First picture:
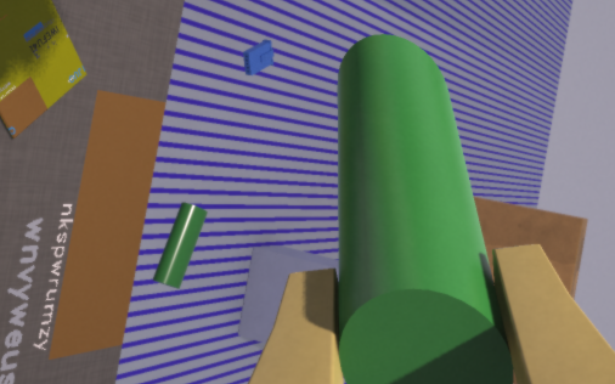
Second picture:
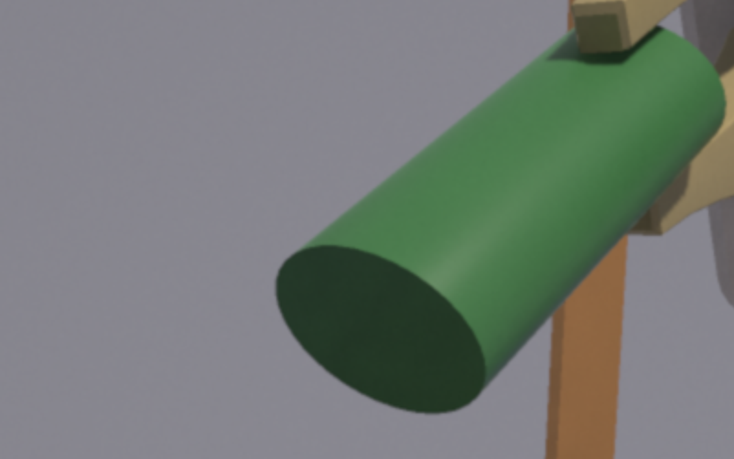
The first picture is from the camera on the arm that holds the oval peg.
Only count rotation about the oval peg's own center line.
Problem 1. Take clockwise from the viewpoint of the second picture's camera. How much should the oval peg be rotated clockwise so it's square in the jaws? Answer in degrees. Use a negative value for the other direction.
-17
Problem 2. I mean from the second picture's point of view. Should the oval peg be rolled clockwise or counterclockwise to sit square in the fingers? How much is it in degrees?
Counterclockwise, 17°
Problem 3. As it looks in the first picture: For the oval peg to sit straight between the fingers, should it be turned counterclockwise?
No
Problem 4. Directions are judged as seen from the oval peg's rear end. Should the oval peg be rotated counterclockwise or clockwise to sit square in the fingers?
Clockwise
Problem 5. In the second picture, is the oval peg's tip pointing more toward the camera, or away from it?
Toward
